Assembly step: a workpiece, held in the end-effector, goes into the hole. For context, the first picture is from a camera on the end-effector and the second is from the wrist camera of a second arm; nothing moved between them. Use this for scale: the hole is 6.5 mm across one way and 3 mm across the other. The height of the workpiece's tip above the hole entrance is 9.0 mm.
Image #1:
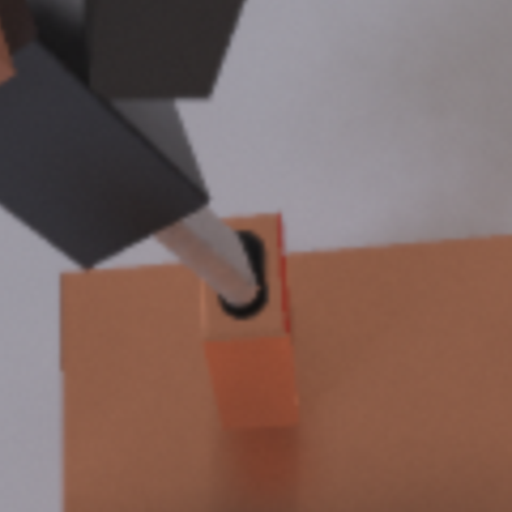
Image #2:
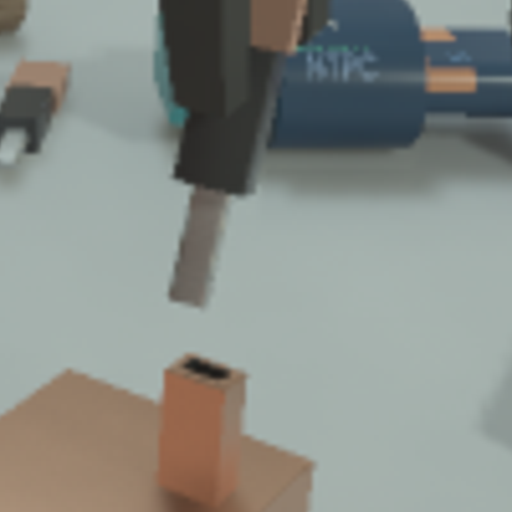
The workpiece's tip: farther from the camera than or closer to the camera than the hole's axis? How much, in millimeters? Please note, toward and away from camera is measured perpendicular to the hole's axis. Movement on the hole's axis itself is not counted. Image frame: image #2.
Farther, 2 mm

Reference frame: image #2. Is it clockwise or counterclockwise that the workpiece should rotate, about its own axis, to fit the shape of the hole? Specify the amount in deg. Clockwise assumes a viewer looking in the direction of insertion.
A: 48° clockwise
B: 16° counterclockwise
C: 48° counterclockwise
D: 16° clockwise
D

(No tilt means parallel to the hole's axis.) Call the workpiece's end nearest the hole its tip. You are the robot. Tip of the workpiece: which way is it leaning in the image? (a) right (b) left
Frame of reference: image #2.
b

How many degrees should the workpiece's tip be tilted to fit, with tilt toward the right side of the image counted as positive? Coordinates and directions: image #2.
9°

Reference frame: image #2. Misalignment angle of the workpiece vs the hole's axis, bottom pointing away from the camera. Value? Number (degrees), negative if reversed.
-17

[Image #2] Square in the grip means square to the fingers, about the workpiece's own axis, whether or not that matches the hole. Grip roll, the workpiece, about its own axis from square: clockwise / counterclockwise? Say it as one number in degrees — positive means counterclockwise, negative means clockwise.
16

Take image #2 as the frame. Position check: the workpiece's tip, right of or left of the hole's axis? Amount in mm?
Left, 3 mm

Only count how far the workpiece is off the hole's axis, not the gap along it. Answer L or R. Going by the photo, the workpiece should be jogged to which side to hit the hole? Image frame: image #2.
R

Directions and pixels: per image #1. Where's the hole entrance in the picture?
[242, 274]

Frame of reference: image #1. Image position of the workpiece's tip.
[234, 269]

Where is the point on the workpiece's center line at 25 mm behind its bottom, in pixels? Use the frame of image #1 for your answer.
[48, 102]

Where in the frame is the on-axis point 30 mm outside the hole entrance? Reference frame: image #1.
[205, 48]

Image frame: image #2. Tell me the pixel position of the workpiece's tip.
[187, 303]

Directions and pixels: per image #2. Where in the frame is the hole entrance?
[206, 369]

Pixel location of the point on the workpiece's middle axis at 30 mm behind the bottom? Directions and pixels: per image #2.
[237, 85]

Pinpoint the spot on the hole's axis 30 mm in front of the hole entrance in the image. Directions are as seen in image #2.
[221, 167]

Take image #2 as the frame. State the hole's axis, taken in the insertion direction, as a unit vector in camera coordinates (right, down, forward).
[-0.02, 0.85, 0.53]

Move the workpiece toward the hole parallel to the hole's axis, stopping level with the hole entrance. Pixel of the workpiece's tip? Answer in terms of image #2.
[183, 360]

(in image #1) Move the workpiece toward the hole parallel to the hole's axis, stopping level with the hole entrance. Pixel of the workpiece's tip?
[243, 322]
